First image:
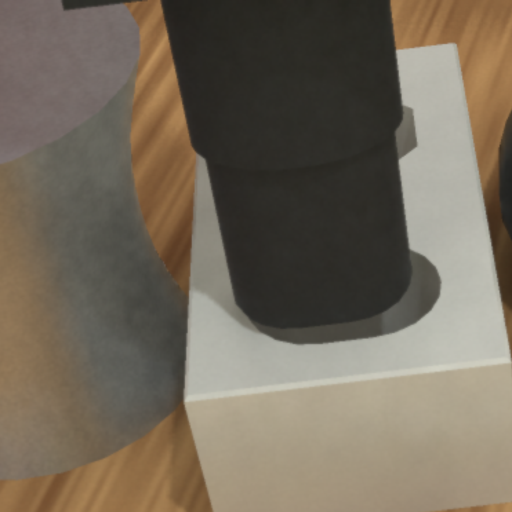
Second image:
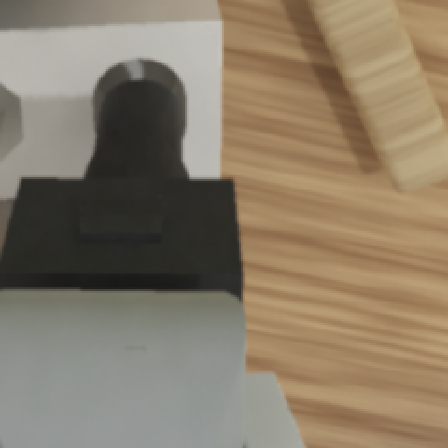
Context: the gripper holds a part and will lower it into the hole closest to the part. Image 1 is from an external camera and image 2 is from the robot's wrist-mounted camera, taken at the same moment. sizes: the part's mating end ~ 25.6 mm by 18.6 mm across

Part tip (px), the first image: [323, 289]
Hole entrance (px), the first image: [343, 292]
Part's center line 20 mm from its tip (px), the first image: [303, 167]
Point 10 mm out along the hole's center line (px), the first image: [334, 237]
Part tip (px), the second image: [141, 125]
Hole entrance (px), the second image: [139, 113]
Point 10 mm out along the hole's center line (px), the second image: [141, 136]
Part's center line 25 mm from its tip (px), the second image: [137, 189]
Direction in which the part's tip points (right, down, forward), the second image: [0.08, -0.47, 0.88]
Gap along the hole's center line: 1.3 mm
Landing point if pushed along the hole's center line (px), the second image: [141, 123]
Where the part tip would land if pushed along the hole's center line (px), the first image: [325, 296]

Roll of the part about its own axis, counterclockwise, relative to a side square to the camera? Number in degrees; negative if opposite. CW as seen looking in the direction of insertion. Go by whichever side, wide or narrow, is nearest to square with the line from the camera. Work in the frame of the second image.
5

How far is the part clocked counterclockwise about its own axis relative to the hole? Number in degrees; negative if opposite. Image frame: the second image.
0

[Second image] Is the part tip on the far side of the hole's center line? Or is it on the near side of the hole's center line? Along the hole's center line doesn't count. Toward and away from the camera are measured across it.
Far side

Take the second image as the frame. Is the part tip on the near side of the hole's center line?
No

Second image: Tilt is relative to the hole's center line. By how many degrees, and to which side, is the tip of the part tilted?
4° to the right

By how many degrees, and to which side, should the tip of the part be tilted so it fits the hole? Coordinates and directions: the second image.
4° to the left

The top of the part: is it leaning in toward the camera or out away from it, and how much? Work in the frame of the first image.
Out away from the camera, 4 degrees
